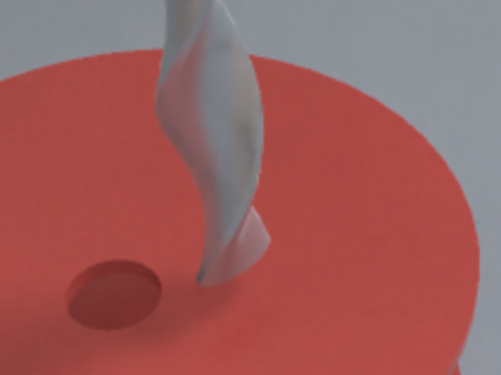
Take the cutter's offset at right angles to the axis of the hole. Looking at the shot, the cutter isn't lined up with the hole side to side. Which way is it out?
Right
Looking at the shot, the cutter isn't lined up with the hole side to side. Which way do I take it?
Left
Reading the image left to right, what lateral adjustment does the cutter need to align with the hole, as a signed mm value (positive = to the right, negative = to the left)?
-12.6 mm
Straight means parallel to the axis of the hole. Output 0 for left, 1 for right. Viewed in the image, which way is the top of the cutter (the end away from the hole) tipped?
0
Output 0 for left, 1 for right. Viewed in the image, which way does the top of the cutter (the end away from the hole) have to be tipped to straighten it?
1
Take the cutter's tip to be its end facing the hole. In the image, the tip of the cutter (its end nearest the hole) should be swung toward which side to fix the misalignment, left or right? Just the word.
left
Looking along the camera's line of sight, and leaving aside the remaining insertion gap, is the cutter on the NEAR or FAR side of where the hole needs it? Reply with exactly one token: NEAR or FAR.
NEAR
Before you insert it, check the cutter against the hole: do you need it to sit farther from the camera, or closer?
Farther
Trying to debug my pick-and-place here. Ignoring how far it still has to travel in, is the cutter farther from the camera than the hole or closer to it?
Closer
